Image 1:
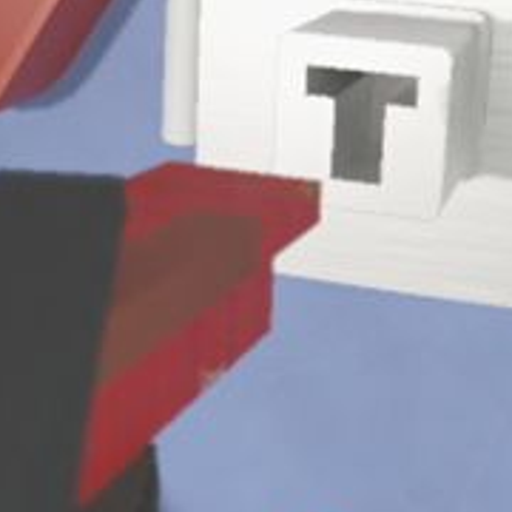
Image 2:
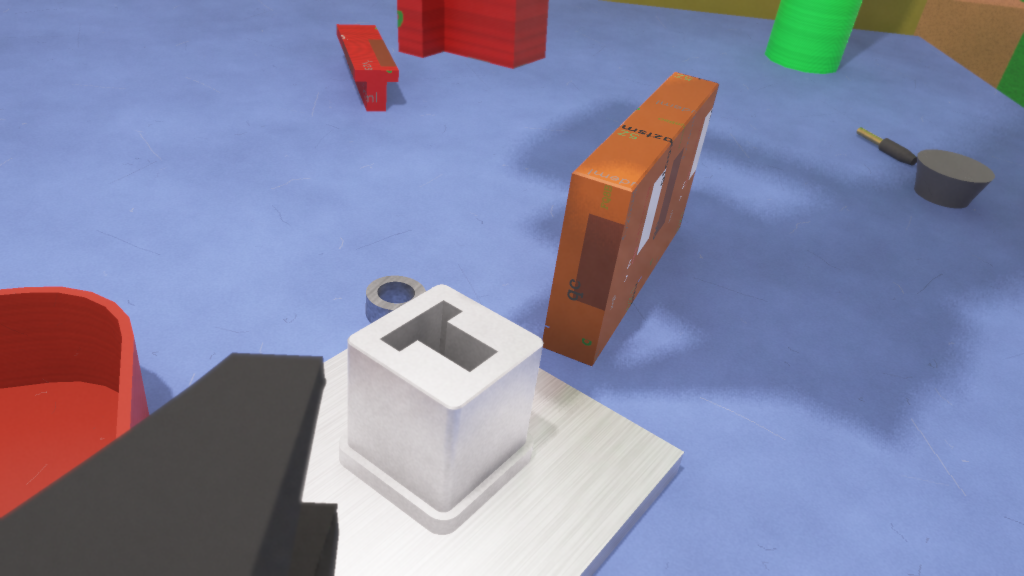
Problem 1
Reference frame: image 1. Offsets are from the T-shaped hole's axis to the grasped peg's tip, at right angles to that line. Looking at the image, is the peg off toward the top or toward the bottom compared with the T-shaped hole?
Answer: It's off toward the bottom of the image.
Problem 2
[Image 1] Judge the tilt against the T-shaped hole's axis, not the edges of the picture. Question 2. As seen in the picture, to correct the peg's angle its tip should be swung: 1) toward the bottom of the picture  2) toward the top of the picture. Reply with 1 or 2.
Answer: 2
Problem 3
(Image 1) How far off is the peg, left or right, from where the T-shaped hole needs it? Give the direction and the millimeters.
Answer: 1.2 mm right
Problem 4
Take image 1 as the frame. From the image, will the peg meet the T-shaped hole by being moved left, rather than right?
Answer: Yes
